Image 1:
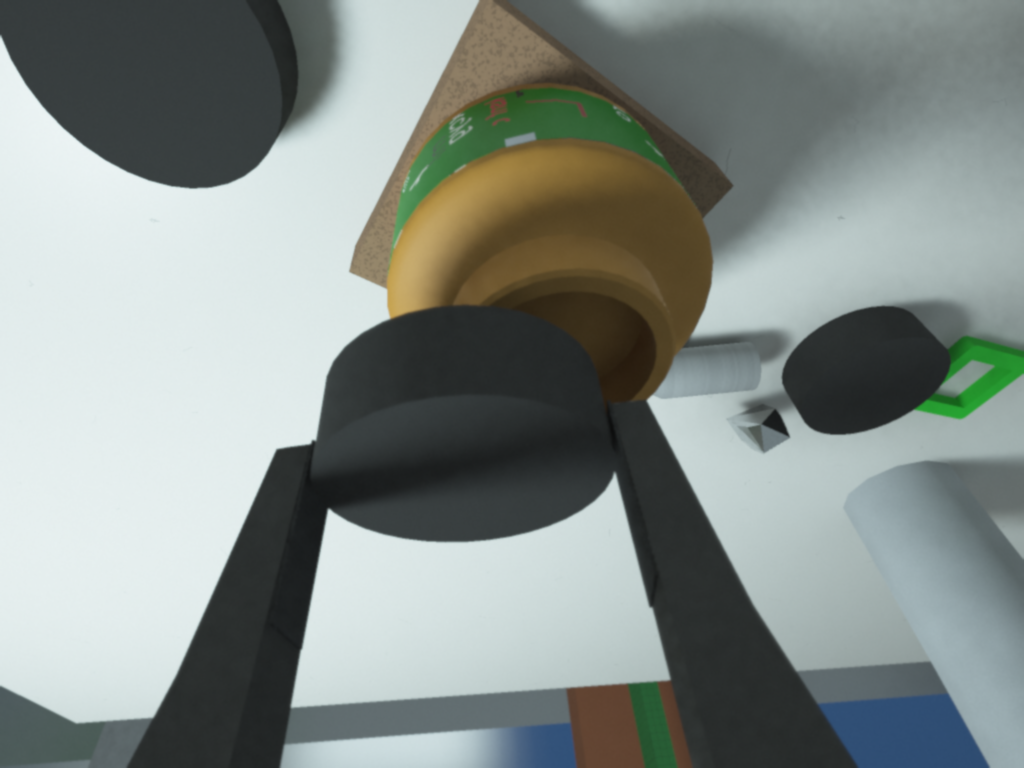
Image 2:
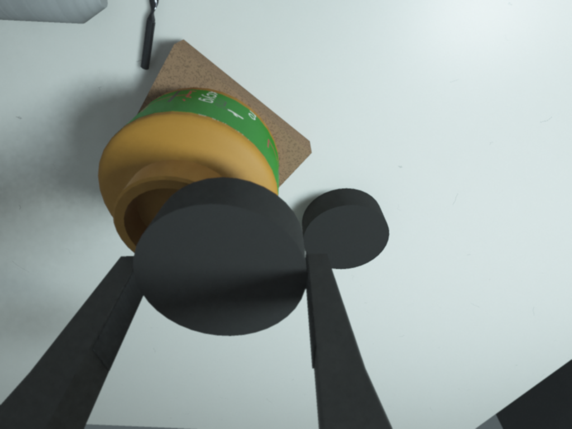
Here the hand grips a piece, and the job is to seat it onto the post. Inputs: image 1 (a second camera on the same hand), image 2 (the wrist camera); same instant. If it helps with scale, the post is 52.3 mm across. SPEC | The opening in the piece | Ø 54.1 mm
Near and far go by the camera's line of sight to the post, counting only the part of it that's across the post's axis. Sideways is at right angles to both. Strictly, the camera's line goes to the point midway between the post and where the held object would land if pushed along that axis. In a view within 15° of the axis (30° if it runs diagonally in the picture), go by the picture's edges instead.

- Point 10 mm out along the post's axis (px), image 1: [569, 400]
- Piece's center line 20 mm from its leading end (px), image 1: [467, 482]
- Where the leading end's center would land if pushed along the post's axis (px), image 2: [232, 233]
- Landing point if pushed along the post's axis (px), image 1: [464, 378]
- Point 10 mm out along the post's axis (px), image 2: [170, 248]
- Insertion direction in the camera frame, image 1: [-0.07, -0.71, 0.70]
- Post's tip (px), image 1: [563, 368]

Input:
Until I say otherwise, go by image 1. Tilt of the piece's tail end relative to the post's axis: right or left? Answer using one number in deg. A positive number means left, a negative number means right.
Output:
0

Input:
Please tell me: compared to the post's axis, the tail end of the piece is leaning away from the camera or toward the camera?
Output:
Away

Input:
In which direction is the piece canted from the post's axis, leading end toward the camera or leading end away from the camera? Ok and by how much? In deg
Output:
Toward, 7 degrees
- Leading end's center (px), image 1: [464, 401]
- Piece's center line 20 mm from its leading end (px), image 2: [221, 278]
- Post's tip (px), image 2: [177, 231]
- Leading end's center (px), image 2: [230, 244]

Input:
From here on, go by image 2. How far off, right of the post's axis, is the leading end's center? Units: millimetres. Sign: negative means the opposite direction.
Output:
21.5

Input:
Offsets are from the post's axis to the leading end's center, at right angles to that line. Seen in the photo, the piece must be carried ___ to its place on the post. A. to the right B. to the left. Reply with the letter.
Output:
B

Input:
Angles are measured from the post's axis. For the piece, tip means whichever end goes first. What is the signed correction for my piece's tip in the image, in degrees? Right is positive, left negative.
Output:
-2°
